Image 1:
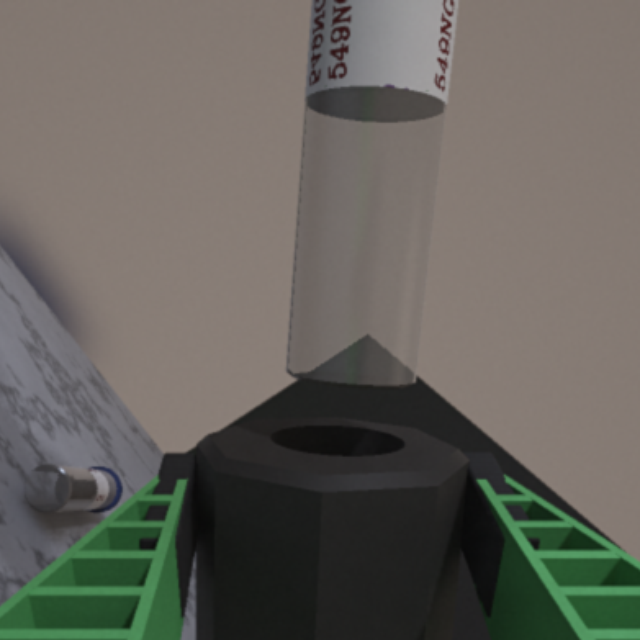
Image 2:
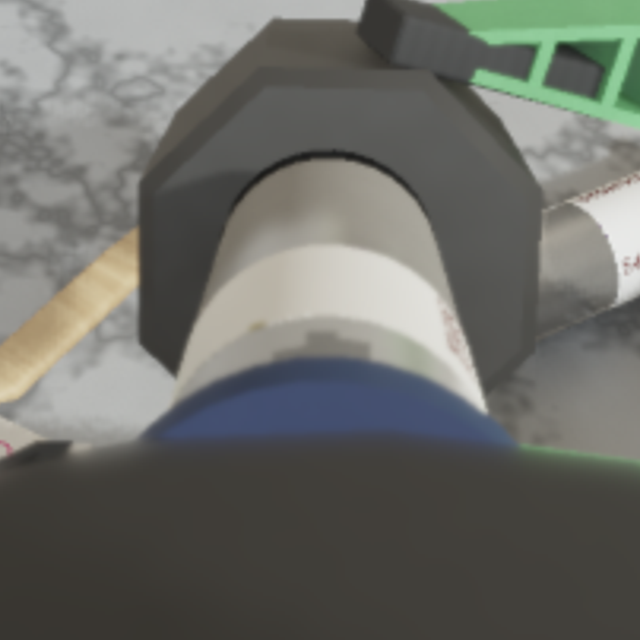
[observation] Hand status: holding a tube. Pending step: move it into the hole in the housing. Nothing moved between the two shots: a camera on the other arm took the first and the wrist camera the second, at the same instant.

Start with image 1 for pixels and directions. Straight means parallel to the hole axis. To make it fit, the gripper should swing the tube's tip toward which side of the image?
Right
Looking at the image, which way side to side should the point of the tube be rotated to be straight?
Right
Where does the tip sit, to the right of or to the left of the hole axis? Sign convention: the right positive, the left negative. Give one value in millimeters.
+2
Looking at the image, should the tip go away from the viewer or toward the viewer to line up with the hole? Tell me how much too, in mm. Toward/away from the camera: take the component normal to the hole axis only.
1 mm toward
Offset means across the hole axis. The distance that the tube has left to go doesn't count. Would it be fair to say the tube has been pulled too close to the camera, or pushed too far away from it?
pushed
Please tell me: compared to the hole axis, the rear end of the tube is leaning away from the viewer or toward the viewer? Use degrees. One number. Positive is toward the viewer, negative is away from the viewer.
-1
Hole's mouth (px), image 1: [337, 439]
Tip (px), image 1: [349, 379]
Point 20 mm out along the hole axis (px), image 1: [342, 349]
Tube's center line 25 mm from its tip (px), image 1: [360, 262]
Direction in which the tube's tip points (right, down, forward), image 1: [-0.07, 0.97, 0.22]
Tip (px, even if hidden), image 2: [328, 266]
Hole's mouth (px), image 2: [327, 256]
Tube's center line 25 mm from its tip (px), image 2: [327, 312]
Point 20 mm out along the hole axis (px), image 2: [327, 295]
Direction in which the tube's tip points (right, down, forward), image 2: [0.01, -0.16, 0.99]
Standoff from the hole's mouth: 13 mm
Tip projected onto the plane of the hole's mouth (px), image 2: [328, 241]
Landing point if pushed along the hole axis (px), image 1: [346, 439]
